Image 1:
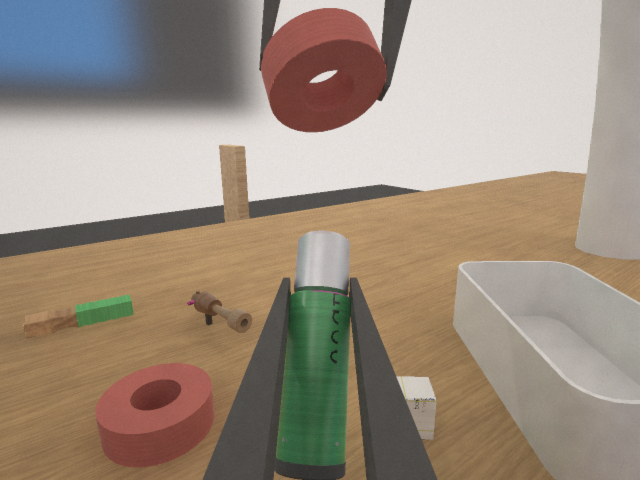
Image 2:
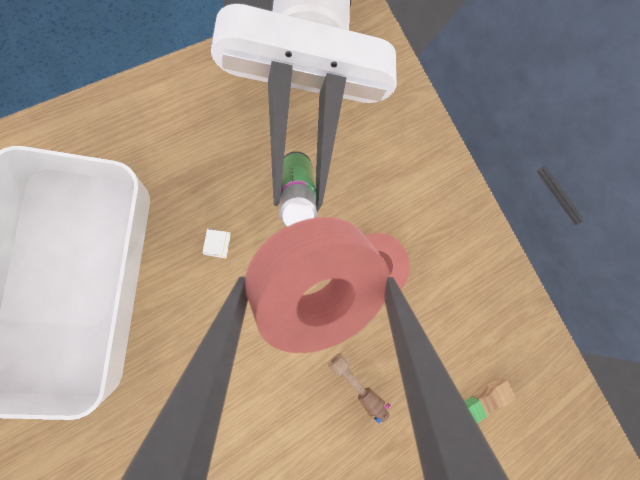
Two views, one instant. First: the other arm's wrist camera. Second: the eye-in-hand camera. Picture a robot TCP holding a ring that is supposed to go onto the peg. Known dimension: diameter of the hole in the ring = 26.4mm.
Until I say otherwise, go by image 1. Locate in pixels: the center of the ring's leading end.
(328, 92)
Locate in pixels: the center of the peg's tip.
(324, 238)
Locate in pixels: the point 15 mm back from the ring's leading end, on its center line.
(321, 70)
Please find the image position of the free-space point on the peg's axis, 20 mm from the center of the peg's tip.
(326, 198)
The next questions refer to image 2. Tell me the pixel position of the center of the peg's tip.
(298, 216)
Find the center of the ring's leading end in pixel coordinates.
(309, 272)
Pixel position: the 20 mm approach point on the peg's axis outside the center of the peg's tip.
(298, 231)
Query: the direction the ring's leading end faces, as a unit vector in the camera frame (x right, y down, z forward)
[-0.36, -0.56, 0.75]
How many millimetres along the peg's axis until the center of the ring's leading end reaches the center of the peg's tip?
74.0 mm
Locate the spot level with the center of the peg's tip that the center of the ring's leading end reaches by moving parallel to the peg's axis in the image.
(304, 204)
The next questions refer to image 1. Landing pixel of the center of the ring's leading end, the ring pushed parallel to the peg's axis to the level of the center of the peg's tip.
(319, 231)
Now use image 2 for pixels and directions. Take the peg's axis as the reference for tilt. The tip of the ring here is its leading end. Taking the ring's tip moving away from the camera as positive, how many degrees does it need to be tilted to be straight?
8°
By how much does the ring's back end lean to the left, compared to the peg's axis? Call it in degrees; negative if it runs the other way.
-17
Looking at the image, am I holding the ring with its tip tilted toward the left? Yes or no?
Yes
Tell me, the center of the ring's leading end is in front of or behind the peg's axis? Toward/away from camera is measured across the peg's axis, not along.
in front
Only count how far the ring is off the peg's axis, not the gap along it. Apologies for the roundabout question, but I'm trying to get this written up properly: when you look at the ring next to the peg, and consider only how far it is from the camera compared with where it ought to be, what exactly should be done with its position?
Move it farther from the camera
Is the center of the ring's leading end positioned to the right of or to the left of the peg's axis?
right
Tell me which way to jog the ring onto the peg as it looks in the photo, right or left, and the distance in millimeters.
Left, 4.3 millimeters
